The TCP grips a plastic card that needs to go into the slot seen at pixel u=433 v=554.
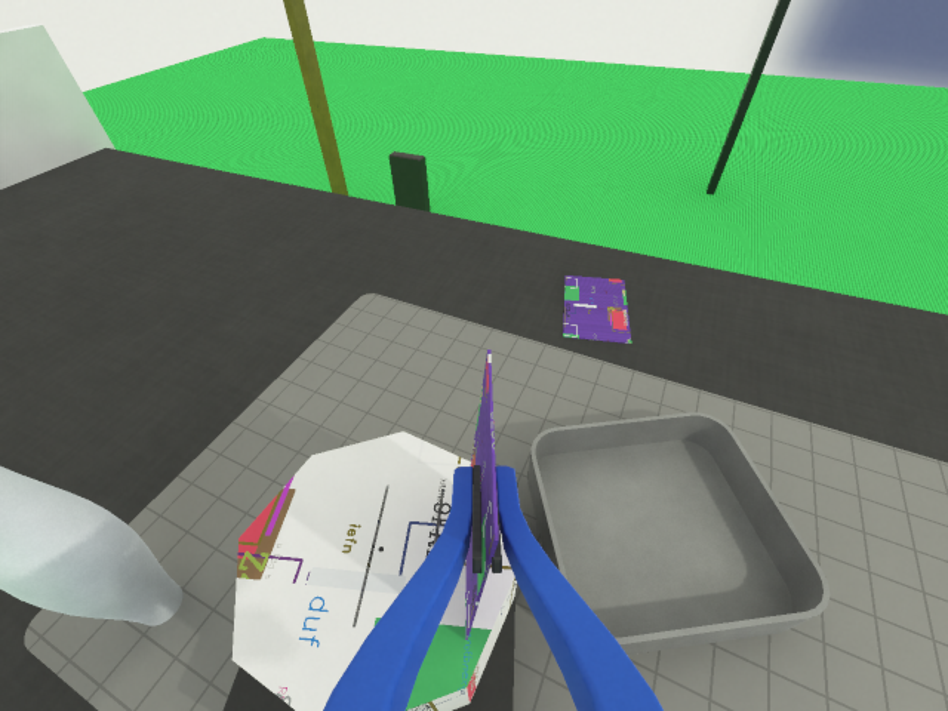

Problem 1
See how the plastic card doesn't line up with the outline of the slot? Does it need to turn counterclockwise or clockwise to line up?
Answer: clockwise
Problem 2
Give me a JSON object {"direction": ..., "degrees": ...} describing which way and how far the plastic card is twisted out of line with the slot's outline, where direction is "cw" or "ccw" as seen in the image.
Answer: {"direction": "ccw", "degrees": 5}
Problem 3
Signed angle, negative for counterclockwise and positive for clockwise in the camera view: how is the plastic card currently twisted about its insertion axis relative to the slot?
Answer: -5°
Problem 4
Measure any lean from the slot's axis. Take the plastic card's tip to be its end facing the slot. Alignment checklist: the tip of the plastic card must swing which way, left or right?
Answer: right
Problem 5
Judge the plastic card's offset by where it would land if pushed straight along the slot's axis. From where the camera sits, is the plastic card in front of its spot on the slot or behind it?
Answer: in front
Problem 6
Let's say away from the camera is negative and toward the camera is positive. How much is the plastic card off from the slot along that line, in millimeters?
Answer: +4 mm
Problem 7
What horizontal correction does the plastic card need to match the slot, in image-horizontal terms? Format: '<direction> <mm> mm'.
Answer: left 12 mm
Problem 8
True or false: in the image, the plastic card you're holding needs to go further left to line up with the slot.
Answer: True
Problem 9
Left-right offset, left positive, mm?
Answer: -12 mm
